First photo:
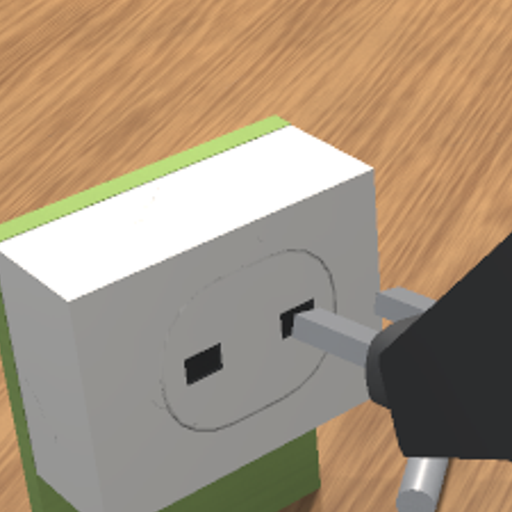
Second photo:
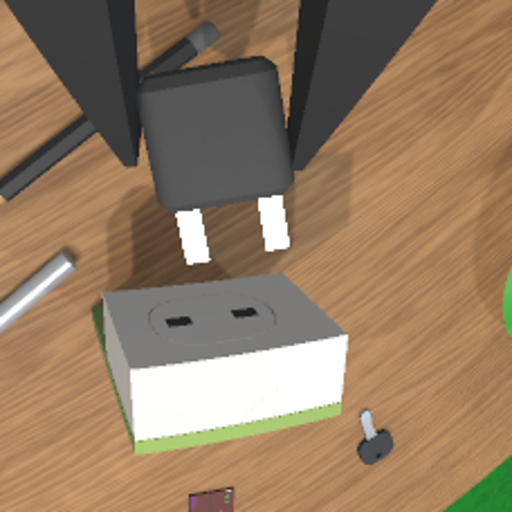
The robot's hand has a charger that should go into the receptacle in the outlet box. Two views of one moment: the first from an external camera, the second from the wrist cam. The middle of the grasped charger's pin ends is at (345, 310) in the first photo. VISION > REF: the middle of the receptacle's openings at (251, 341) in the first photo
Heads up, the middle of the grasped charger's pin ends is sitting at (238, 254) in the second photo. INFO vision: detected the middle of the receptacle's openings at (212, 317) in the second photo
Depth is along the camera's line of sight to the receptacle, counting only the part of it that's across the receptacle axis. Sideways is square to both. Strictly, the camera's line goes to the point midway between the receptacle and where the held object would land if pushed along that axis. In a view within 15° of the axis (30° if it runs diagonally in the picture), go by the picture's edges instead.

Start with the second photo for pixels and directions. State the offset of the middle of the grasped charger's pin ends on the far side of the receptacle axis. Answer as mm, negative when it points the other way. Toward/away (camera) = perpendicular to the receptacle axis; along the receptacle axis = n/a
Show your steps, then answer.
The second photo: leading end at (238, 254), receptacle at (212, 317)
The first photo: leading end at (345, 310), receptacle at (251, 341)
Let g be the gap along the axis, d the offset away from the second photo's camera, and s the offset to the right in the second photo
s ≈ 7.4 mm
In the second photo it looks 17.5 mm out along the axis: 0.88 g + 0.47 d - 0.01 s = 17.5
In the first photo it looks -13.2 mm across the axis (down is positive): 0.85 d + 0.52 s = -13.2
Solving: g = 30.7 mm, d = -20.1 mm
Final answer: -20.1

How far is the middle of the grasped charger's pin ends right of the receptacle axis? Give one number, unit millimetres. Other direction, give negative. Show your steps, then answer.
Leading end at (238, 254), receptacle at (212, 317)
Gap along the axis ≈ 30.5 mm
Pushed straight in, it lands at (236, 348)
Its miss has a component of 24.4 px right
Scale that way ≈ 3.27 px/mm
Offset = 24.4 / 3.27 = 7.5 mm
Final answer: 7.5

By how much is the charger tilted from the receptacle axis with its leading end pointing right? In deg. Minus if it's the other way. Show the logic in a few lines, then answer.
Leading end at (238, 254)
50 mm back along its center line: (205, 77)
If it were straight, that would be at (242, 73)
The difference has a component of 37.1 px left
At about 3.9 px/mm, that's 37.1 / 3.9 = 9.5 mm
Its rear end leans asin(9.5 / 50) = 11° that way, so its leading end points right
Final answer: 11

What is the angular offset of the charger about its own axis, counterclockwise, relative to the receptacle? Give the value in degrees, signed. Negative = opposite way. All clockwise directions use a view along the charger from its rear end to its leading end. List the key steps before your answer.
Across its leading end, its midline runs from (187, 262) to (289, 245)
Matched to the receptacle, that would run from (189, 269) to (284, 239)
So it's rolled about 18° clockwise
Final answer: -18

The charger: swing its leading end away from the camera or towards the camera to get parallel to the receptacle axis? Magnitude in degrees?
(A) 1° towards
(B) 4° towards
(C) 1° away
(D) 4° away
B

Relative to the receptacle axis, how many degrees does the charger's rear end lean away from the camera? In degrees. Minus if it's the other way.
-4
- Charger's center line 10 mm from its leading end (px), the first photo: (391, 328)
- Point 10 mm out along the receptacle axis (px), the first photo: (284, 363)
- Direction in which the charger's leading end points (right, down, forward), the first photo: [-0.78, -0.31, 0.54]
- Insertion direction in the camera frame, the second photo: [-0.03, 0.99, 0.13]
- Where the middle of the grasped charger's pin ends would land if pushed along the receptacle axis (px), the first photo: (238, 244)

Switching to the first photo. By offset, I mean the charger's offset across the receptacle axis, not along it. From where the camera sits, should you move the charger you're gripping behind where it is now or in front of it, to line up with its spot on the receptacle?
Behind

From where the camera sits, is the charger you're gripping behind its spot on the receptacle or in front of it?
In front
